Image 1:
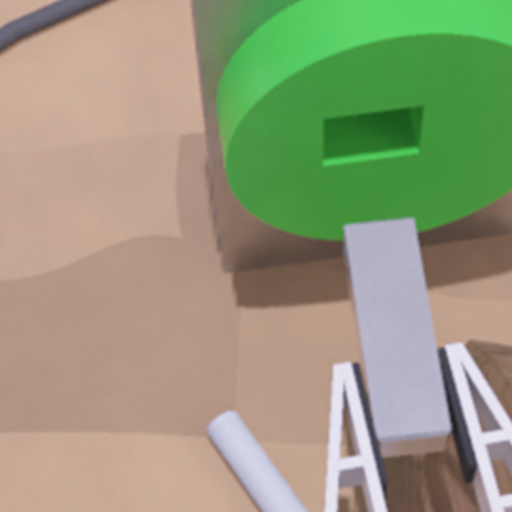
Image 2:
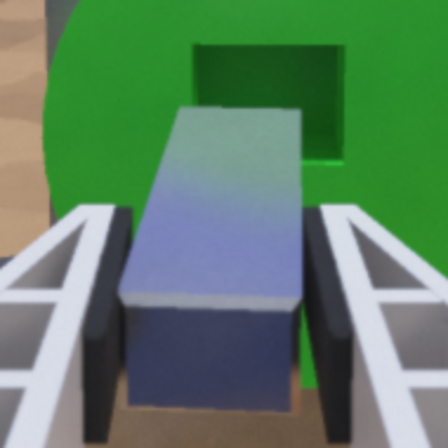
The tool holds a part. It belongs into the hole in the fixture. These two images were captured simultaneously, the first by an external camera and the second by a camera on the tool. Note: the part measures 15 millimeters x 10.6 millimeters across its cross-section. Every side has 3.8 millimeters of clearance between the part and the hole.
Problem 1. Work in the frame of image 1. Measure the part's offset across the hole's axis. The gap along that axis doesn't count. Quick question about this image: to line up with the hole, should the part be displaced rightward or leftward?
It should be displaced rightward.
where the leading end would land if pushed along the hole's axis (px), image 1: (356, 135)
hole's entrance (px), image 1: (372, 136)
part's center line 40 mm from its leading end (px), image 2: (217, 300)
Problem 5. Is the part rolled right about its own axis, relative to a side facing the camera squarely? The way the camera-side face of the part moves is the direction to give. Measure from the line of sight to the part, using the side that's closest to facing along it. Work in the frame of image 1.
yes
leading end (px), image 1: (377, 231)
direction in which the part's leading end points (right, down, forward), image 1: [-0.11, -0.89, 0.43]
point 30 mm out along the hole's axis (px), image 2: (270, 167)
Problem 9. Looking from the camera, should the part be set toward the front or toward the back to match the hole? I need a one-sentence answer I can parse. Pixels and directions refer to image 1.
It should be set toward the back.
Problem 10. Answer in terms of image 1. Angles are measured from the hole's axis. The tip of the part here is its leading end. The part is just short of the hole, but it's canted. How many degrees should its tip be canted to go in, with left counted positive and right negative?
+3°
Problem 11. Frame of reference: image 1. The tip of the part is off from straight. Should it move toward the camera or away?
away
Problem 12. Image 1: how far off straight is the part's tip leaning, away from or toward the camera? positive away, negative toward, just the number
-3°
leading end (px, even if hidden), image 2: (240, 146)
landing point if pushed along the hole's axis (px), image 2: (243, 95)
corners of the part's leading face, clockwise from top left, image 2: (186, 111), (294, 113), (293, 181), (187, 179)
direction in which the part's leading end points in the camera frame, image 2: [0.07, -0.20, 0.98]
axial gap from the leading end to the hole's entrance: 0.026 m
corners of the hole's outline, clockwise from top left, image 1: (323, 118), (424, 105), (418, 153), (323, 165)
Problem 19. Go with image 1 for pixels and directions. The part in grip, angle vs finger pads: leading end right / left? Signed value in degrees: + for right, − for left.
4
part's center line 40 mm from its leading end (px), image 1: (404, 401)
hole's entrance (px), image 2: (268, 104)
